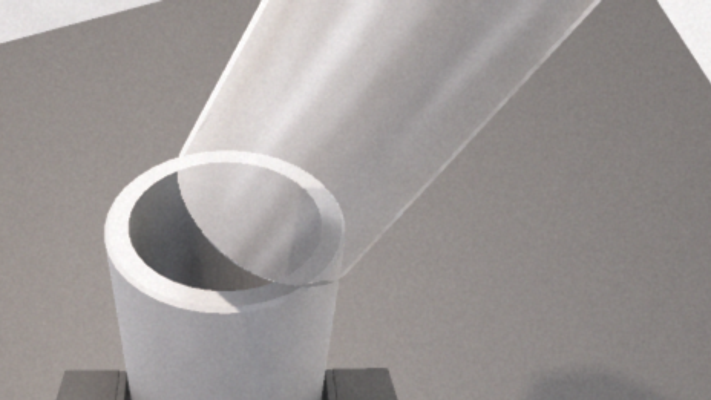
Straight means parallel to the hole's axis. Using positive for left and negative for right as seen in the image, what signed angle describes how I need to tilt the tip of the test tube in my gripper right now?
-25°
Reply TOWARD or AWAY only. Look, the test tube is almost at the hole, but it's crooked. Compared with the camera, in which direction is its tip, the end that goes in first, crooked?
AWAY
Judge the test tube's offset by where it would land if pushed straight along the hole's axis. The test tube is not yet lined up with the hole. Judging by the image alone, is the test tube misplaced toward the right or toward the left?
Toward the right
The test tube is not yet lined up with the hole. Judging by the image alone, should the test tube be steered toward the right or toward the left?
Toward the left
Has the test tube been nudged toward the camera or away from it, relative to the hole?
Toward it
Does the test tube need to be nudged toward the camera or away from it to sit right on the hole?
Away from it
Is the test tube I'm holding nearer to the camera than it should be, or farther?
It's nearer than it should be.
